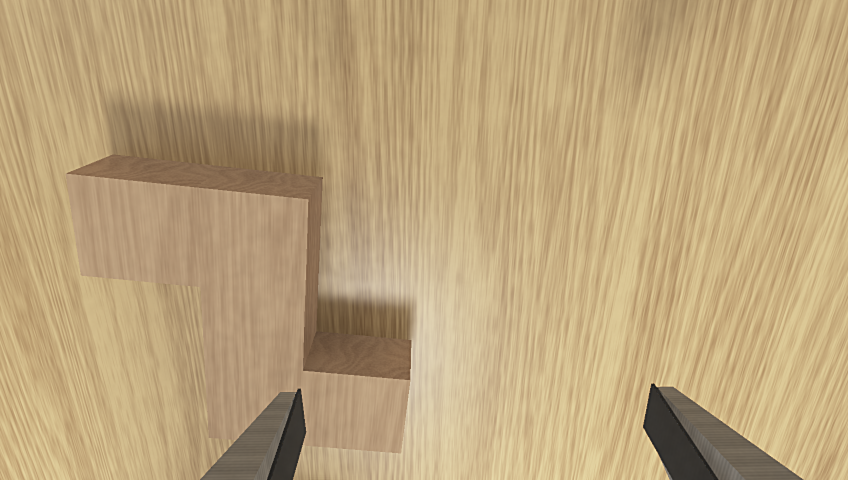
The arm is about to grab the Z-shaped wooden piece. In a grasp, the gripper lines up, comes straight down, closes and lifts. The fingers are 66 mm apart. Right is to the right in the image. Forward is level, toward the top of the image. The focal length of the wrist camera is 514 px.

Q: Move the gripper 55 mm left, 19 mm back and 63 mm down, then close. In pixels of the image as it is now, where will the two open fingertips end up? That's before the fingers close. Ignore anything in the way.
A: (177, 324) and (384, 321)

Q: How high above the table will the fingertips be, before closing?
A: 10 mm

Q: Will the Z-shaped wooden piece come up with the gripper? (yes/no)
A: yes
